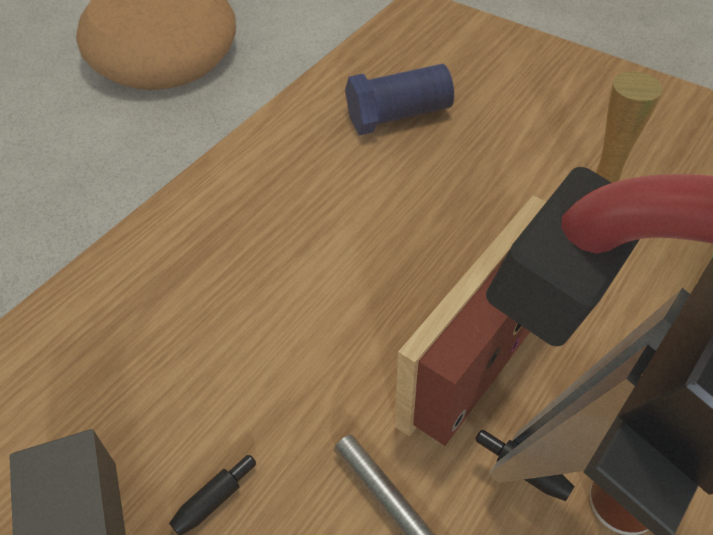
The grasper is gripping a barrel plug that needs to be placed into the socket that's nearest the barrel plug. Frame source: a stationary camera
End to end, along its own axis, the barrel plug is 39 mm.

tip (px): (478, 434)
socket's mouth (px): (458, 420)
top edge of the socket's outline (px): (462, 414)
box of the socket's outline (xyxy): [454, 413, 462, 426]
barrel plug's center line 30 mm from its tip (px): (548, 479)
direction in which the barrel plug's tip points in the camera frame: [-0.79, -0.46, 0.40]
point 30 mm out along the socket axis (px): (526, 463)
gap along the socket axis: 10.0 mm
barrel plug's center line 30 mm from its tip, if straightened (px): (548, 479)
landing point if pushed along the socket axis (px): (456, 420)
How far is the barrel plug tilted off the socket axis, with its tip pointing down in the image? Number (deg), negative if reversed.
0
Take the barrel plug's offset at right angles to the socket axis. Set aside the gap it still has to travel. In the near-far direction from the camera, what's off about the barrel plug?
It's too near the camera.
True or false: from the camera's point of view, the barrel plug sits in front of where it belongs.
True
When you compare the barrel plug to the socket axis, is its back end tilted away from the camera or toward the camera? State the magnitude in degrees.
0°
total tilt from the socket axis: 0°
